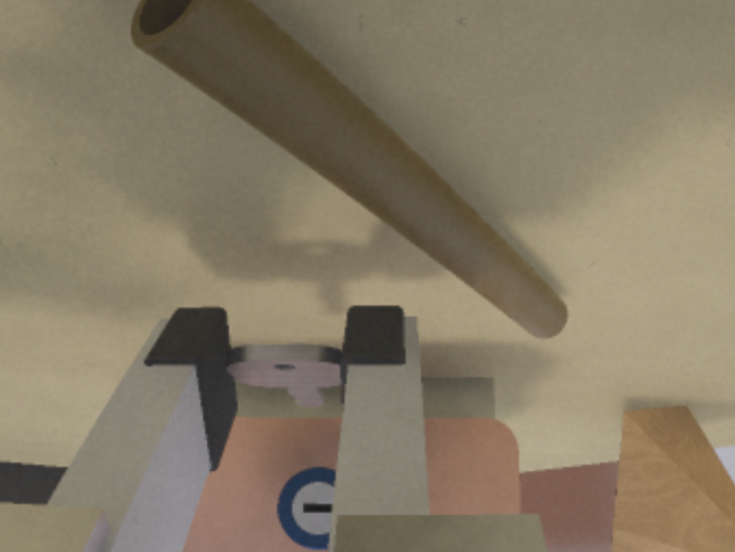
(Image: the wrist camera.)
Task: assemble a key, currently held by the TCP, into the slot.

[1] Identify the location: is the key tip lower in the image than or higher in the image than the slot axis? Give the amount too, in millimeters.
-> higher, 22.3 mm

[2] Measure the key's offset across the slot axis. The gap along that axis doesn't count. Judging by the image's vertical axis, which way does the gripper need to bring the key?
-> Down

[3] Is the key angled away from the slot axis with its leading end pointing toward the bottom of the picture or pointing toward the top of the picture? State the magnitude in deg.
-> 0°
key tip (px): (310, 402)
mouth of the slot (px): (318, 508)
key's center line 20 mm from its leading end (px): (299, 383)
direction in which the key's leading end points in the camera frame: [0.00, 0.21, 0.98]

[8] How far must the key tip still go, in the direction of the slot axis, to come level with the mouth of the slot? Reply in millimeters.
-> Unclear from nearly end-on: about 5 to 24 mm. A look from the side would settle it.
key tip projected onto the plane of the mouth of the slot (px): (319, 417)
